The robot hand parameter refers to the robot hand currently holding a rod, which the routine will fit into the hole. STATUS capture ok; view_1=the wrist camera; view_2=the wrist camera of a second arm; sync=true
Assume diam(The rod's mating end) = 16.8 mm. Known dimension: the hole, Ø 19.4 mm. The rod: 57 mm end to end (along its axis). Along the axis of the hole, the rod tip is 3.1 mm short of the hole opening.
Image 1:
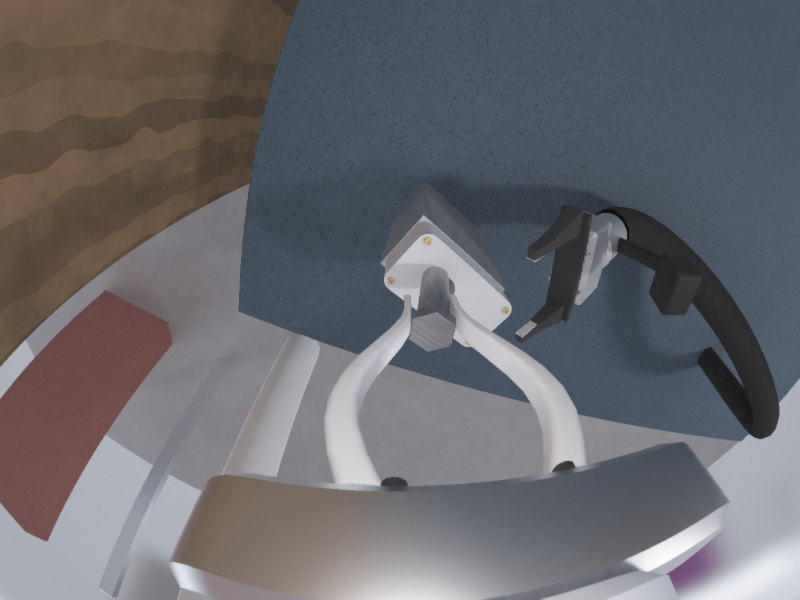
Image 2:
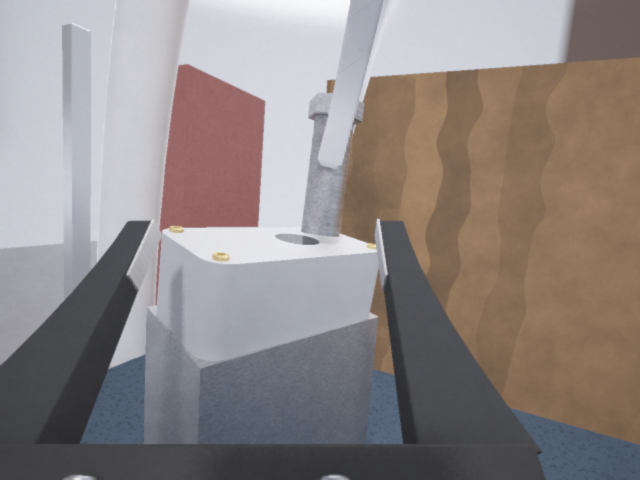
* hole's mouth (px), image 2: (297, 239)
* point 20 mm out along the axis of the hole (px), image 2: (304, 192)
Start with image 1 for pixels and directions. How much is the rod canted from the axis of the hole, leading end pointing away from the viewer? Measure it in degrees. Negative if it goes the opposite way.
-1
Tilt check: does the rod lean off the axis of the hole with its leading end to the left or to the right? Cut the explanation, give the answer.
right
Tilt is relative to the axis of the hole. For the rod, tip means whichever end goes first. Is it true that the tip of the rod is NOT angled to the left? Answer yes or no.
yes
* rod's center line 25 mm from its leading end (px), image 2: (327, 176)
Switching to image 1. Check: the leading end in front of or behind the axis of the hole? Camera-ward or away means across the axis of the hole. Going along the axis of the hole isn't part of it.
in front
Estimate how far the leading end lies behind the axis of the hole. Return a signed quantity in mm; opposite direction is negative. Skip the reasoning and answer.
-10
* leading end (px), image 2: (320, 234)
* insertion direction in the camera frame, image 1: [0.01, -0.47, 0.88]
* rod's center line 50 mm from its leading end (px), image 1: (432, 325)
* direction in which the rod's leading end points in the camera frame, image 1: [0.12, -0.50, 0.85]
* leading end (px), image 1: (435, 278)
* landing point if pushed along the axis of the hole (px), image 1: (434, 276)
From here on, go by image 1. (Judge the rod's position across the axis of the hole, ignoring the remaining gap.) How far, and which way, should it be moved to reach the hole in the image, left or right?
1 mm right
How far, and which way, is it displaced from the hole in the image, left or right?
1 mm left
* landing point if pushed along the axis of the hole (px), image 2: (318, 240)
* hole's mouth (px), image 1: (440, 289)
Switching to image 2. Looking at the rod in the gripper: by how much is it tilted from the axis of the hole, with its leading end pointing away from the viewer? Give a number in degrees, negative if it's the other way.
-7
